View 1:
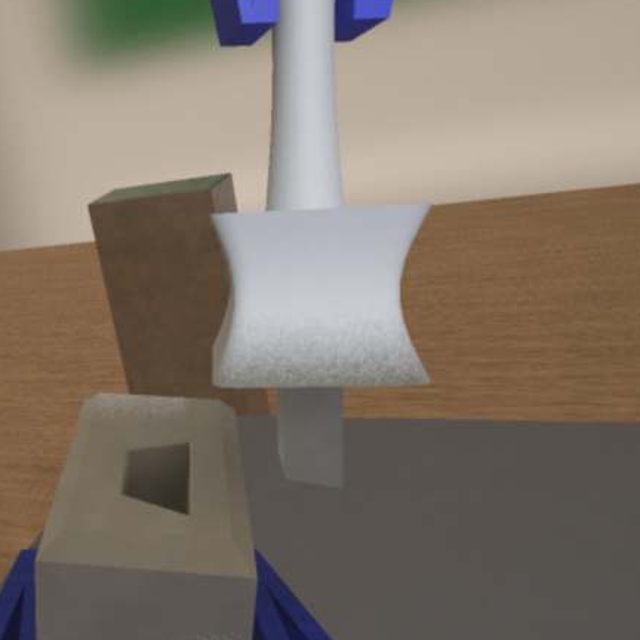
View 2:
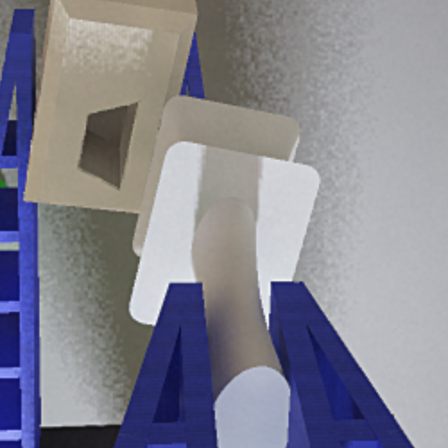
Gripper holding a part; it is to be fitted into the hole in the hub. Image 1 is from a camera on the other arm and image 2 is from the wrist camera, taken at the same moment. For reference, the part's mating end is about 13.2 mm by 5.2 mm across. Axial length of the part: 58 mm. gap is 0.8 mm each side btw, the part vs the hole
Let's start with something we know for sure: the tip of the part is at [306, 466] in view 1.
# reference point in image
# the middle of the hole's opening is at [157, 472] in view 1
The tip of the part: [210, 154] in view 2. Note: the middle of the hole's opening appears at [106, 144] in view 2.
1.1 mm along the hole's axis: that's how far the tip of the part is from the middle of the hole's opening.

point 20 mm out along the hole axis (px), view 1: [164, 288]
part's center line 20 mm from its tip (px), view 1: [304, 274]
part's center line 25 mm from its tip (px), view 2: [222, 239]
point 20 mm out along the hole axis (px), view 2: [105, 235]
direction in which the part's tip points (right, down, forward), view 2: [-0.06, -0.26, 0.96]
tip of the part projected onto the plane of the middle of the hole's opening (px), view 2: [210, 150]
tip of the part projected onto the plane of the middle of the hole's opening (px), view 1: [305, 476]
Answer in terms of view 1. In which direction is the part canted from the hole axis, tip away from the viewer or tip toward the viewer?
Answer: toward
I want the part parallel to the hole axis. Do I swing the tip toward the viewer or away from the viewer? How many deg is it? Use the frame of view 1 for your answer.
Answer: 10° away
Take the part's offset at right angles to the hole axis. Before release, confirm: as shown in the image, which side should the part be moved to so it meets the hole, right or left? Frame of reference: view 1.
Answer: Left
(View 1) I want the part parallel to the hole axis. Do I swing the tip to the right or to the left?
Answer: left
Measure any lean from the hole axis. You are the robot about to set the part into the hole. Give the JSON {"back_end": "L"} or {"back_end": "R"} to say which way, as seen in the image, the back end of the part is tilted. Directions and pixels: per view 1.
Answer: {"back_end": "L"}
